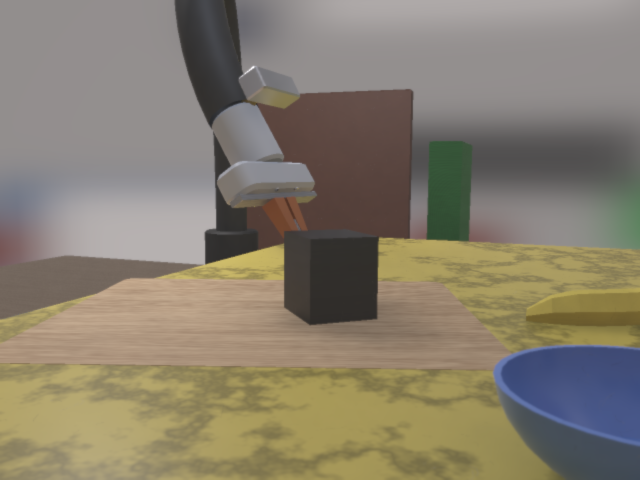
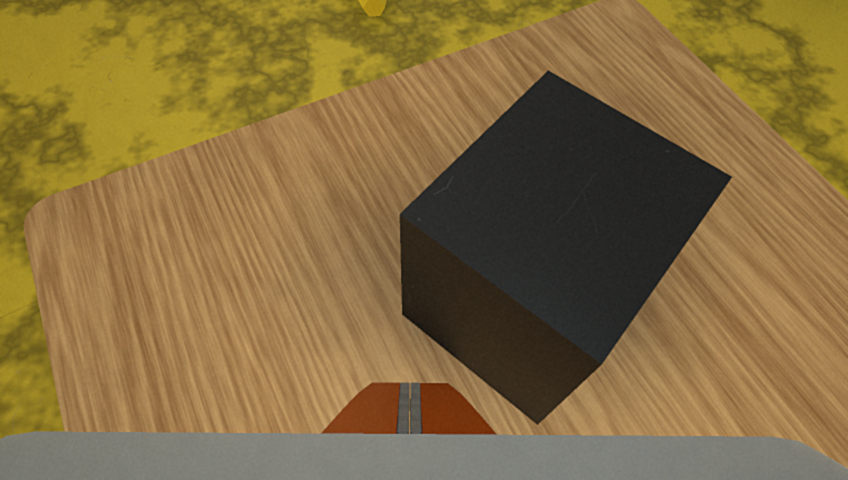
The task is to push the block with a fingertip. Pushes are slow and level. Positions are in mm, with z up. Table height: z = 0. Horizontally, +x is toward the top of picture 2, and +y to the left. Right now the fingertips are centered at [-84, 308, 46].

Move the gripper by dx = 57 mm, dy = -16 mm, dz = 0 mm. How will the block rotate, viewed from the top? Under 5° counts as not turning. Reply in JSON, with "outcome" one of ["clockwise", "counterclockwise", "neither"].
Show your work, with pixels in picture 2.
The push goes from [409, 404] to [466, 209].
In picture 2, it goes mostly up.
The center of mass is at [542, 255]. Projected to the push's height, it's at [551, 236].
The push's line passes left of the center of mass.
Pushing up, left of the center of mass, turns it clockwise.
Answer: {"outcome": "clockwise"}
